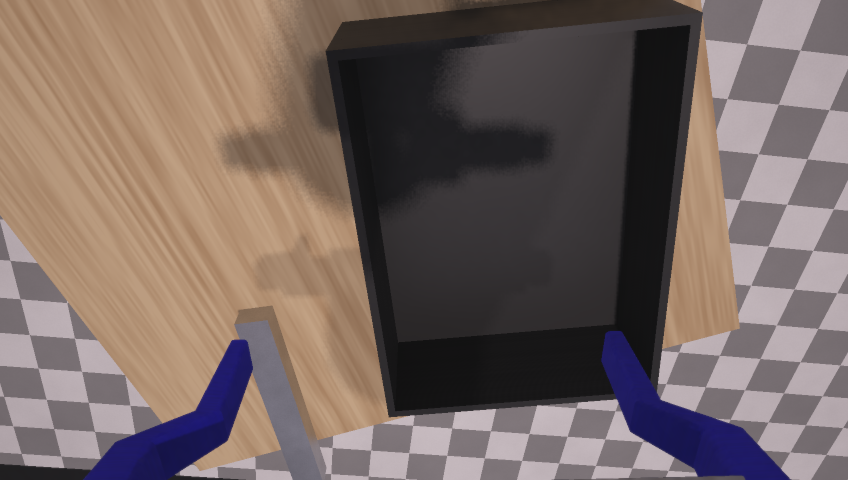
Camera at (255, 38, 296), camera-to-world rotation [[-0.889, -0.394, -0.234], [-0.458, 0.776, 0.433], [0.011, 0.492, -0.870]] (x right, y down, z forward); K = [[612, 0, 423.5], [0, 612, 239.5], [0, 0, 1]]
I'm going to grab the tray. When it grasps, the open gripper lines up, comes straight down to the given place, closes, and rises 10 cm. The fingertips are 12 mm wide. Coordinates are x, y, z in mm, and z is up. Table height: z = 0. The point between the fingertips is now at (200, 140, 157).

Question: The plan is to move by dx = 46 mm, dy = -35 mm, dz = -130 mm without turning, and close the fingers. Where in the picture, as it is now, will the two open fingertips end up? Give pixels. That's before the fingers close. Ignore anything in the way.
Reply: (246, 66) and (483, 60)

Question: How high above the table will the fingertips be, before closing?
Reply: 27 mm

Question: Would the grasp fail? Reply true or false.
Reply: false

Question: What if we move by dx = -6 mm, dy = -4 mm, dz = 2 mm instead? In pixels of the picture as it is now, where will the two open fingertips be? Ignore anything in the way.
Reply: (274, 357) and (630, 349)

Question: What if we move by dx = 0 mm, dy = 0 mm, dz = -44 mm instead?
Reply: (279, 274) and (570, 268)
